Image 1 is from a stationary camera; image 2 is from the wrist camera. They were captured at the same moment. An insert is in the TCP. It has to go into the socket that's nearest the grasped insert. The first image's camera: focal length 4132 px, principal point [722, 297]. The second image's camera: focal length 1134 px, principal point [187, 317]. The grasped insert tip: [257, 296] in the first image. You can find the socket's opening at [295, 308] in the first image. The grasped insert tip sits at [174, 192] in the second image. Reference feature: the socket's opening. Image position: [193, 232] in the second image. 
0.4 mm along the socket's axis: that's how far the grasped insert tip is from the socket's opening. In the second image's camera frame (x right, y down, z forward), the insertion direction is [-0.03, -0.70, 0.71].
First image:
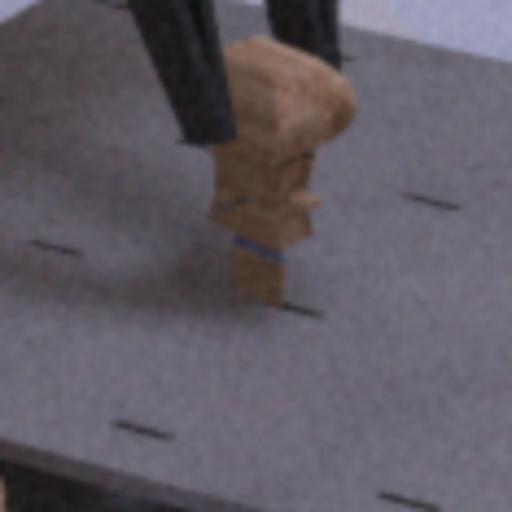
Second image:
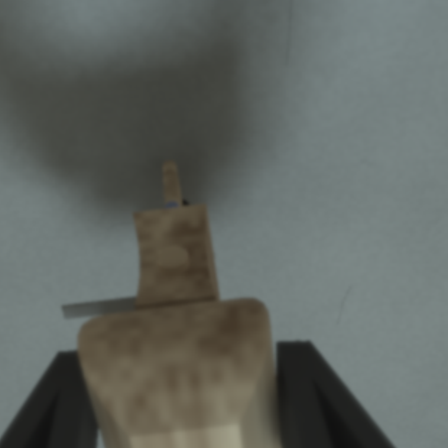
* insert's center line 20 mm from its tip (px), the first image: [261, 183]
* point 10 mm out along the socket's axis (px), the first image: [296, 252]
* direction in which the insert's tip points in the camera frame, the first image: [-0.08, 0.90, 0.43]
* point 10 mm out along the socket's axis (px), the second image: [196, 286]
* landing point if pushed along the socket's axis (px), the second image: [174, 190]
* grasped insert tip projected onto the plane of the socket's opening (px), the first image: [257, 298]

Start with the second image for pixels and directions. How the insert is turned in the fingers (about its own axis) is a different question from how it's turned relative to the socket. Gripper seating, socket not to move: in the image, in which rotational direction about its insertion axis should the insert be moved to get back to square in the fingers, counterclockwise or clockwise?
Clockwise

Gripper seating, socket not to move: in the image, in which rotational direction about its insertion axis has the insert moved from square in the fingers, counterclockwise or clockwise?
Counterclockwise

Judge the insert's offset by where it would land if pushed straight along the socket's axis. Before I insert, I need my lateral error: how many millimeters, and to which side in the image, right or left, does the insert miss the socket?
2.1 mm, left

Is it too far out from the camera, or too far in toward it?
Too far in toward the camera, 6.7 mm.

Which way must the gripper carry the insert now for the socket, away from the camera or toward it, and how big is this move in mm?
Away from the camera, 6.7 mm.

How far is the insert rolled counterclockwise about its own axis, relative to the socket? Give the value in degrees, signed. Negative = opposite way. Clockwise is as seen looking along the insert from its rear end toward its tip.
-15

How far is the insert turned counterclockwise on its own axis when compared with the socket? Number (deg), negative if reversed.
-15

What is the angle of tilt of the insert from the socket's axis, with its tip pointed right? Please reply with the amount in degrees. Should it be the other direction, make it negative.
-1
